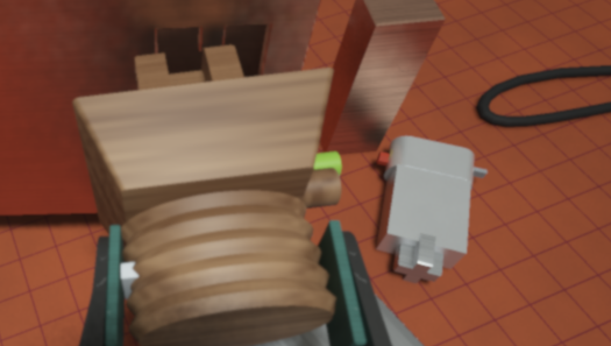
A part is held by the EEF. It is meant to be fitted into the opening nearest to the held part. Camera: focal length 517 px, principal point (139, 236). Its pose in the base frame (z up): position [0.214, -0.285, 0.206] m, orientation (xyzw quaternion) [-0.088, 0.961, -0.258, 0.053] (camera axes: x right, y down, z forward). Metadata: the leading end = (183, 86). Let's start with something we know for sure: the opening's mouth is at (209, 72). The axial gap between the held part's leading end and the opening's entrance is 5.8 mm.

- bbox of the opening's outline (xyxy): [157, 26, 269, 110]
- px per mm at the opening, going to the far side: 2.8
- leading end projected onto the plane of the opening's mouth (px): (182, 71)

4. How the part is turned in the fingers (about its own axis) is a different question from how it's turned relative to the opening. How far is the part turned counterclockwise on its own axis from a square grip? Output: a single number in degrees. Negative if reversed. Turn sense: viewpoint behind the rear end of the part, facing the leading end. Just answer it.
0

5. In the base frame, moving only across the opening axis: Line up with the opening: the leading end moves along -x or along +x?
-x

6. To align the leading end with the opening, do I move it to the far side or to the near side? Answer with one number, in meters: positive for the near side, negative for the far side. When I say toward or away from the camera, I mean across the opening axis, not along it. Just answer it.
-0.0012

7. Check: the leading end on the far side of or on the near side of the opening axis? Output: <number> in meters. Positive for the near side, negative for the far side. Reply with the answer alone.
0.0012

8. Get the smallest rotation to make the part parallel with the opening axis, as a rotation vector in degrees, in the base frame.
[0, 0, -7]

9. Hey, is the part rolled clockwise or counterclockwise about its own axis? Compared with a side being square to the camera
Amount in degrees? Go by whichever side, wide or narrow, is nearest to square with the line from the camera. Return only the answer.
10° clockwise

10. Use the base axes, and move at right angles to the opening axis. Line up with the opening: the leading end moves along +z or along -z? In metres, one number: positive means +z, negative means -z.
-0.0006

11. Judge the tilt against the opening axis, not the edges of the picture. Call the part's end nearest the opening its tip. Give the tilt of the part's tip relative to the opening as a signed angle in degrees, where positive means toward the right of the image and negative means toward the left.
-7°

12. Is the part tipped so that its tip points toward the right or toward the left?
Its tip points toward the left.

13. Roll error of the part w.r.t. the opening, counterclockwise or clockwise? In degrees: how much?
0°
